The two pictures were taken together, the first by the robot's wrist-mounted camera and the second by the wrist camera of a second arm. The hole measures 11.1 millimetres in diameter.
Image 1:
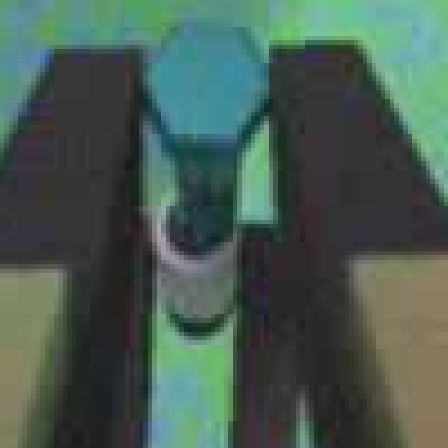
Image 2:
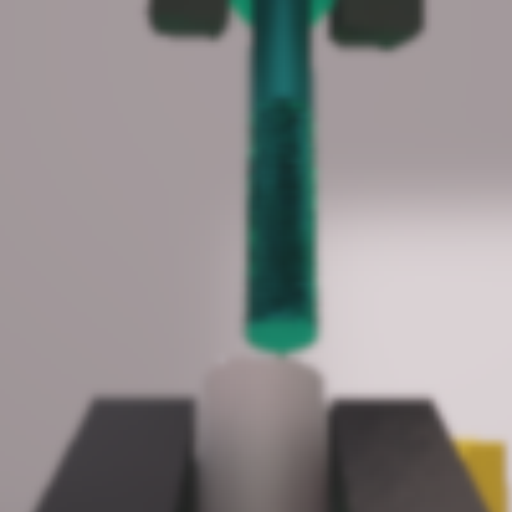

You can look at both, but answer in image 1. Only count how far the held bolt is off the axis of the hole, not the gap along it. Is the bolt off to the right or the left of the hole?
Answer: It's off to the right.
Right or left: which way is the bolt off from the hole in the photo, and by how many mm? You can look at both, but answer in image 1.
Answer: Right, 2.2 mm
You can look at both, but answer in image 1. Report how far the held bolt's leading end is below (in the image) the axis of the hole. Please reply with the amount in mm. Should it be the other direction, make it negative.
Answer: 0.5
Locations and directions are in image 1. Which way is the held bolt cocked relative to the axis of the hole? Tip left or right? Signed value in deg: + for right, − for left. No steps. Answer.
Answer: 0
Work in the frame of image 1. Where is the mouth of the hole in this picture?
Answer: (196,225)
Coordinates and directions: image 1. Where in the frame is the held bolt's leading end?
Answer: (208,219)
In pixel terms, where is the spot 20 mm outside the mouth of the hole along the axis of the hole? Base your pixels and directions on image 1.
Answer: (194,193)
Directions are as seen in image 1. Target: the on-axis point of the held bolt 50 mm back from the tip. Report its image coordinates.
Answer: (207,122)
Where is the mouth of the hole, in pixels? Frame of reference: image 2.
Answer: (263,382)
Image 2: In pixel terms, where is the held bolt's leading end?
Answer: (281,337)
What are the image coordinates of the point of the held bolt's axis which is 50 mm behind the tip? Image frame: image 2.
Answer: (281,42)
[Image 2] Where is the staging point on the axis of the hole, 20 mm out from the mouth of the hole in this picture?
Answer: (264,244)
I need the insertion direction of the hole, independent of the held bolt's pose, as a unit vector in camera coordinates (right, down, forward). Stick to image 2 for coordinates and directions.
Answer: [0.01, 0.75, -0.66]
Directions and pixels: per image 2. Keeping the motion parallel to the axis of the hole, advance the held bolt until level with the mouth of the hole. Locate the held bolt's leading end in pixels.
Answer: (282,380)
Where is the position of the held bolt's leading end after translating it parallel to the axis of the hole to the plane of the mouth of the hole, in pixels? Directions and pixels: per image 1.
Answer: (208,228)
